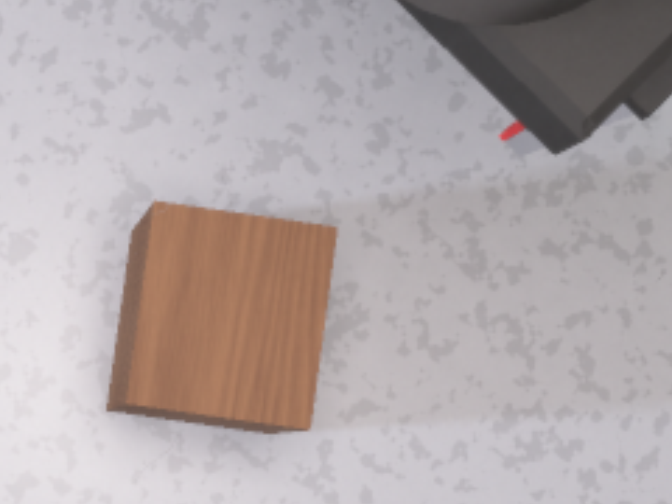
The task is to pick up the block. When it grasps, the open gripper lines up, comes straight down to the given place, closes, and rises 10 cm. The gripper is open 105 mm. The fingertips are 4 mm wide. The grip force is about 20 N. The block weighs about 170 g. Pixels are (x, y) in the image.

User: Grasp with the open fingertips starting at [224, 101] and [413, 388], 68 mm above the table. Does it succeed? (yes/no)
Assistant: no
